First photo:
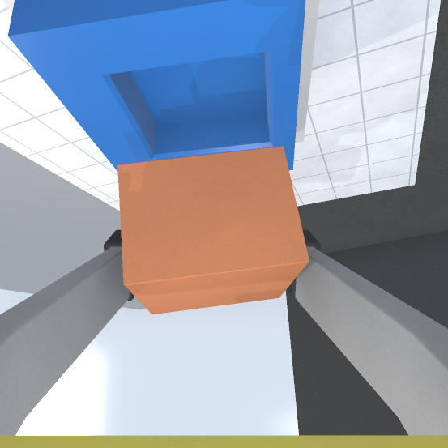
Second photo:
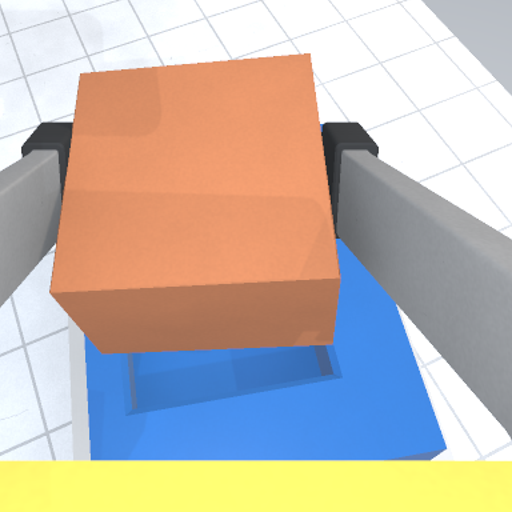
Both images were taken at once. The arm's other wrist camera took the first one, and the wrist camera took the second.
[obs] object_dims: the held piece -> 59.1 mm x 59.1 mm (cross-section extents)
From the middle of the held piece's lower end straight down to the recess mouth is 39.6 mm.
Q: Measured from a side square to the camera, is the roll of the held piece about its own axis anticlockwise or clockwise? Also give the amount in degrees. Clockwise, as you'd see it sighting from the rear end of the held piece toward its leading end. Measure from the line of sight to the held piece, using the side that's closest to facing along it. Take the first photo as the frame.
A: clockwise, 2°
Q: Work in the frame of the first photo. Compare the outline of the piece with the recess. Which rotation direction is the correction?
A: Counterclockwise
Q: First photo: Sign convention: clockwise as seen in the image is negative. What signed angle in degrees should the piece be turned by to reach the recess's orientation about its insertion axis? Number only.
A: 9
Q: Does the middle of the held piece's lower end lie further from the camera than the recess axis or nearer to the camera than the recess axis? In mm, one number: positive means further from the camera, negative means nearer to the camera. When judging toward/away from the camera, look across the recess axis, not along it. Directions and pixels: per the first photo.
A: -2
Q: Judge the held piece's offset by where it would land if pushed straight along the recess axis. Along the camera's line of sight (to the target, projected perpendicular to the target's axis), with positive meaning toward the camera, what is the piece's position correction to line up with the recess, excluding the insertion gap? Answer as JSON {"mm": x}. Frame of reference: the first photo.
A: {"mm": -2}
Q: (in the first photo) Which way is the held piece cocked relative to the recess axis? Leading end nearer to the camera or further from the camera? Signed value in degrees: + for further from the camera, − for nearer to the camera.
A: 1
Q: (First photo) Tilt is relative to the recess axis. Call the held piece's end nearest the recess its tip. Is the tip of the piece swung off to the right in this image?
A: No.
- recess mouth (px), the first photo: x=200, y=116
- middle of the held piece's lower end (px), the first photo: x=203, y=192
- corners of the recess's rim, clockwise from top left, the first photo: x=108, y=78, x=266, y=55, x=270, y=145, x=154, y=157
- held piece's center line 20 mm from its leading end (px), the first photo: x=209, y=236
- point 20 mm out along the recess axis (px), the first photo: x=201, y=154
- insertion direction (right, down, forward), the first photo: [-0.03, -0.94, 0.33]
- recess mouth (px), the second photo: x=216, y=292
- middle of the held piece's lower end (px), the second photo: x=213, y=243
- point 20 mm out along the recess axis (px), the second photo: x=215, y=267
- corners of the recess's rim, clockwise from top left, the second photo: x=114, y=224, x=286, y=197, x=334, y=372, x=131, y=407
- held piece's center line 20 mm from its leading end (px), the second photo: x=204, y=209
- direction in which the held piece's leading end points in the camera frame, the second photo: [0.13, 0.58, 0.81]
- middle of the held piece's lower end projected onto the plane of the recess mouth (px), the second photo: x=215, y=297
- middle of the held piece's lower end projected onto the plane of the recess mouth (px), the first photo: x=201, y=113
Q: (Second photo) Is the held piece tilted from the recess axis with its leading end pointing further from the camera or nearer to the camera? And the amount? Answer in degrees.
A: further, 1°
